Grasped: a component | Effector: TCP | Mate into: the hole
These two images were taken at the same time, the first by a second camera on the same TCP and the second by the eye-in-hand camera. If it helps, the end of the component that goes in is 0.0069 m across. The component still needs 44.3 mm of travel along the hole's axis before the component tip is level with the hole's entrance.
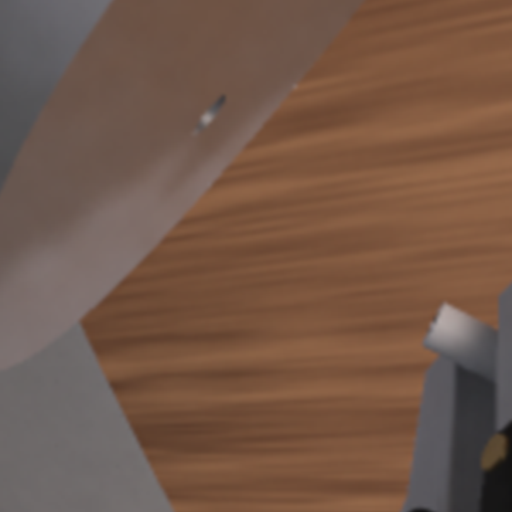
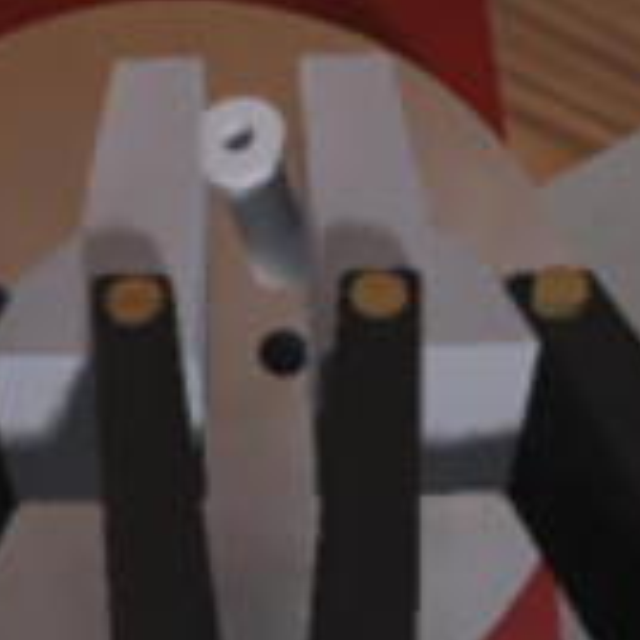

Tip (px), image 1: [433, 324]
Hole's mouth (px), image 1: [209, 114]
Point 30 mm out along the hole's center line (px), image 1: [368, 241]
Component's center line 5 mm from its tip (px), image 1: [464, 340]
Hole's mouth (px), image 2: [283, 352]
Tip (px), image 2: [282, 261]
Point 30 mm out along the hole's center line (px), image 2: [285, 259]
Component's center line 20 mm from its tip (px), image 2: [246, 163]
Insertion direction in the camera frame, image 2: [0.01, 0.57, 0.82]
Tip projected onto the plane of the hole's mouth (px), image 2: [280, 401]
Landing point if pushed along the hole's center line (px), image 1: [187, 129]
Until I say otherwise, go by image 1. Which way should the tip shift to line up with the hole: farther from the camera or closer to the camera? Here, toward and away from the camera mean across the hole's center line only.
Farther
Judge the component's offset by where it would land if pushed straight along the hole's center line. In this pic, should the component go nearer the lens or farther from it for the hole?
Farther
